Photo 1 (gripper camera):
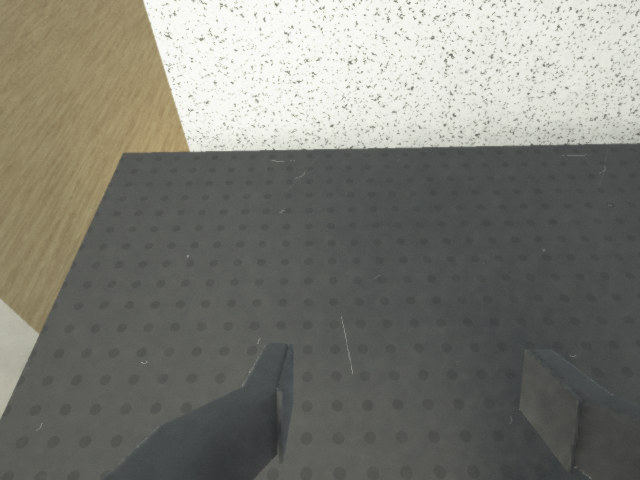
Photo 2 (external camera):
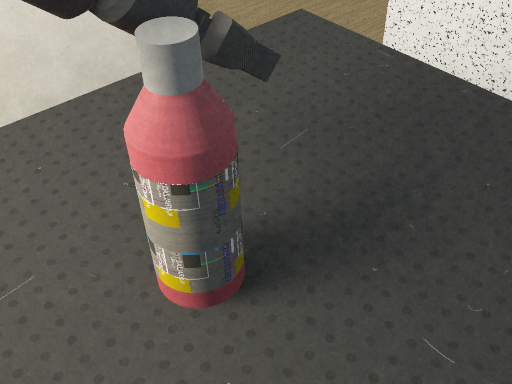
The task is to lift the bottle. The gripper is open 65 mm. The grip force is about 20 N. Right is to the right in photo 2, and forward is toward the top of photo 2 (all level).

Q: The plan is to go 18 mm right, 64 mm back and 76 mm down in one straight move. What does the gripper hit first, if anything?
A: The bottle
